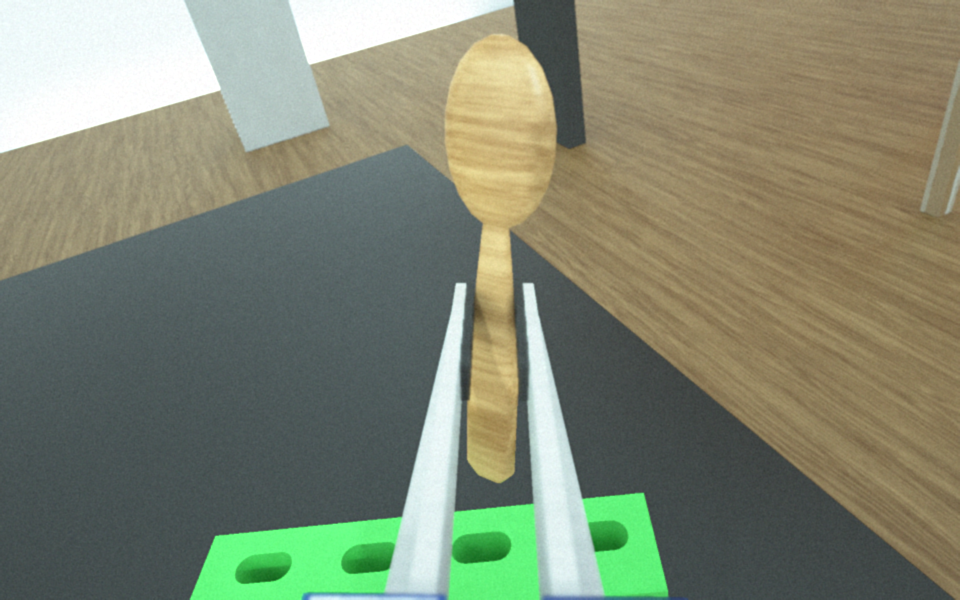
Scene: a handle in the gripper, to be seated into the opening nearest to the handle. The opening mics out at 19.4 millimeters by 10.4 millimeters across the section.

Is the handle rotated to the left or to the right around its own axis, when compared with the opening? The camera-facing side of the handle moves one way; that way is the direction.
left
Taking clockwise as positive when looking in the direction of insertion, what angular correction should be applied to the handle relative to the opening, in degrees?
-29°
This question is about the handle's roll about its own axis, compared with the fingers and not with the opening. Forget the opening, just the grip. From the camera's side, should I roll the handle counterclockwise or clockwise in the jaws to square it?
counterclockwise
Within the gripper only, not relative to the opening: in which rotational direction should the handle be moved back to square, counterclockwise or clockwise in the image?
Counterclockwise
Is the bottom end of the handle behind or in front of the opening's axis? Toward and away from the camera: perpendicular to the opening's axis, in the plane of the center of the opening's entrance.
behind
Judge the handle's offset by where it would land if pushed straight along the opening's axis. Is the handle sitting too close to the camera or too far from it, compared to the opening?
Too far
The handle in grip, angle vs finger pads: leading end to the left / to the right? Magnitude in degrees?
left, 1 deg
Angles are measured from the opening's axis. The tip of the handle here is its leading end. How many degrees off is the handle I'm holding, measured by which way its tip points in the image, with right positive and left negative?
-12°
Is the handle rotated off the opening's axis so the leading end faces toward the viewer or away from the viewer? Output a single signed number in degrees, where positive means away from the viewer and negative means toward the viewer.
-6
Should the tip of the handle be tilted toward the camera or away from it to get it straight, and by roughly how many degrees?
Away from the camera, 6°
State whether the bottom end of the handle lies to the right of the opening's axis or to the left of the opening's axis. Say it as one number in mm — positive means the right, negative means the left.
8.5
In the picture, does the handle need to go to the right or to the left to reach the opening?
It needs to go to the left.
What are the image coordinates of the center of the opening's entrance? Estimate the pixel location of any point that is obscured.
x=481, y=547
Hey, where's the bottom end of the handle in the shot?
x=490, y=475
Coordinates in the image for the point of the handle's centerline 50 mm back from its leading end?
x=493, y=325
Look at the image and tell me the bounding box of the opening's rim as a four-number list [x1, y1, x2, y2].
[451, 531, 511, 563]
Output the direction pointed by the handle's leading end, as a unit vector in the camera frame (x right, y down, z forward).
[-0.01, 0.89, 0.46]
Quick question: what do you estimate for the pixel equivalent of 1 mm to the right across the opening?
3.2
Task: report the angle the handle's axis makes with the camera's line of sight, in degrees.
47 deg
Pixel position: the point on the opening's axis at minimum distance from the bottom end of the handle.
x=462, y=486
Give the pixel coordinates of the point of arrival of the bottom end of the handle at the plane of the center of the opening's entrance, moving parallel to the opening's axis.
x=506, y=536
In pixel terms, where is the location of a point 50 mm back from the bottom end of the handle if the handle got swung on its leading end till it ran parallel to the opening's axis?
x=457, y=344
